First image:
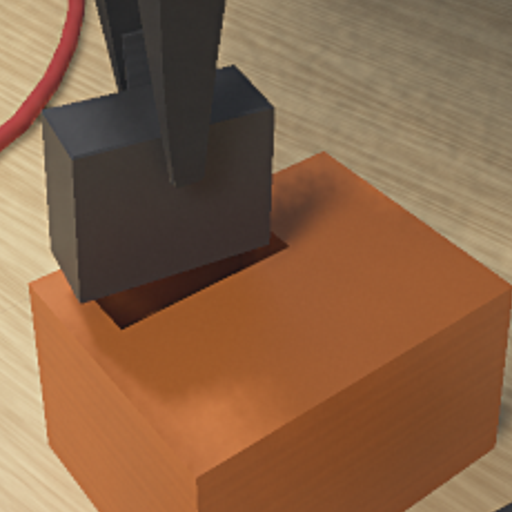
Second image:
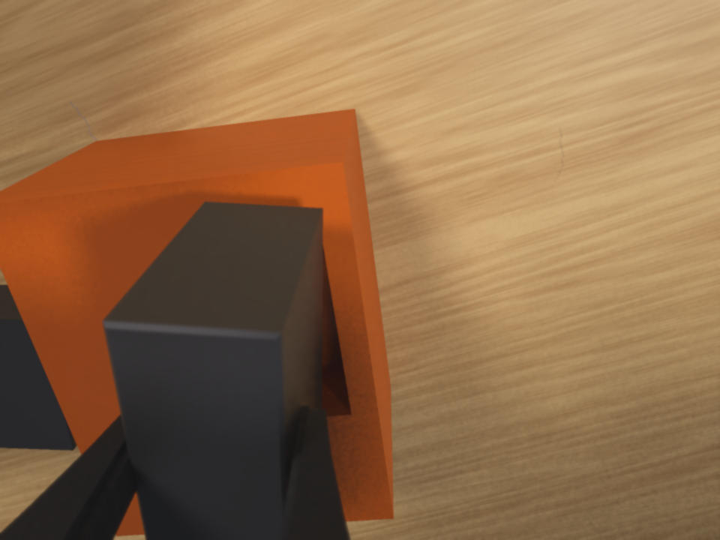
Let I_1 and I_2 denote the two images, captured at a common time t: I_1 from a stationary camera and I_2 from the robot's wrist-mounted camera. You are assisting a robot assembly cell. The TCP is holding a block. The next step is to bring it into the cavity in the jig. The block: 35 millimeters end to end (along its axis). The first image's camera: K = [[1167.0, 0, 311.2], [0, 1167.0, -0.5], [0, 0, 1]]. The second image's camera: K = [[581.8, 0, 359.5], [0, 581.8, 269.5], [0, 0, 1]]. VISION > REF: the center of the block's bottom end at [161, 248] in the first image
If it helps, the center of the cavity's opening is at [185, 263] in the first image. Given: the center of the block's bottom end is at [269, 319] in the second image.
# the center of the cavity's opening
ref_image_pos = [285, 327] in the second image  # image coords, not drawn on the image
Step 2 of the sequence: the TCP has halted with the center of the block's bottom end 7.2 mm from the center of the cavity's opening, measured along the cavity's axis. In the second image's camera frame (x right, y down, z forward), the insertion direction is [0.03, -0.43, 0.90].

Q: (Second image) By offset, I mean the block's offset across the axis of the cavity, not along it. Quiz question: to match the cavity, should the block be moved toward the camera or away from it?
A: Away from it
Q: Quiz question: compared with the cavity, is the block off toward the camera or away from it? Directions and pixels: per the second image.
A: Toward it
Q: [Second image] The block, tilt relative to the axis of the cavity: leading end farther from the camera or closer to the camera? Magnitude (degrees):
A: closer, 2 degrees
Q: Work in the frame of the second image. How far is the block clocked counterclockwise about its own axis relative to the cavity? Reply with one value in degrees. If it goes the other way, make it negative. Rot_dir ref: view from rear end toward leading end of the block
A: -9
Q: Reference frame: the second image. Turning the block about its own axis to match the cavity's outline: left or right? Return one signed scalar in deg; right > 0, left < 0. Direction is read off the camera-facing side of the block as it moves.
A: -9
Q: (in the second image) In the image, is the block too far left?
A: Yes
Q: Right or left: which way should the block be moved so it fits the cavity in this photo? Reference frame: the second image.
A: right
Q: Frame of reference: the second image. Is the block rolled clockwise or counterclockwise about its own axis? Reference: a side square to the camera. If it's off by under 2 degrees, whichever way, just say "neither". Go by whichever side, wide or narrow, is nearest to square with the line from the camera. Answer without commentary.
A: counterclockwise
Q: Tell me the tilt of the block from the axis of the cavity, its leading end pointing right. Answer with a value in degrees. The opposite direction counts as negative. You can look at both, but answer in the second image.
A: 1
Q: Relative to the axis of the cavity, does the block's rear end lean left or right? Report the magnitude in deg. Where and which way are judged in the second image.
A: left, 1 degree
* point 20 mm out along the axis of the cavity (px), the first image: [181, 186]
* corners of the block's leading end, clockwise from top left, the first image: [53, 252], [231, 200], [266, 245], [81, 304]
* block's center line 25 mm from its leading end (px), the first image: [159, 149]
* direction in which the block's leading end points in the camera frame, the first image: [-0.05, 0.89, 0.46]
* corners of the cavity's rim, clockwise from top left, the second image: [208, 226], [317, 214], [351, 414], [258, 422]
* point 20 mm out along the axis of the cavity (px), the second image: [265, 396]
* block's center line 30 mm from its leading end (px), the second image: [219, 450]
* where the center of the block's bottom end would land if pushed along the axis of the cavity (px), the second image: [276, 299]
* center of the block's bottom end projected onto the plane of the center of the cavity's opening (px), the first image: [162, 275]
